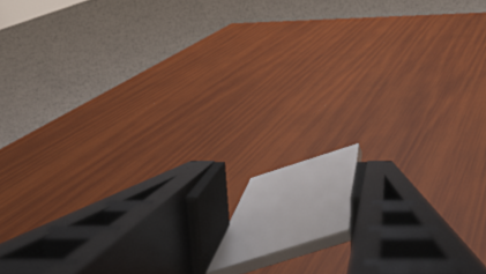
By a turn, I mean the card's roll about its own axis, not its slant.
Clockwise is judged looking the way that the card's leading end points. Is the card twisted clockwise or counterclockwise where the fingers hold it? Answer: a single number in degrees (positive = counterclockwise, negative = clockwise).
19.1
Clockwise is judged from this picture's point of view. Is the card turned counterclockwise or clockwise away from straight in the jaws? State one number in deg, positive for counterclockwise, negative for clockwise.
19.1
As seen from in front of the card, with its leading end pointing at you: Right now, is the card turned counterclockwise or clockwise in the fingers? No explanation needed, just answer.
clockwise
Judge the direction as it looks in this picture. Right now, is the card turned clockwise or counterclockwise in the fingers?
counterclockwise
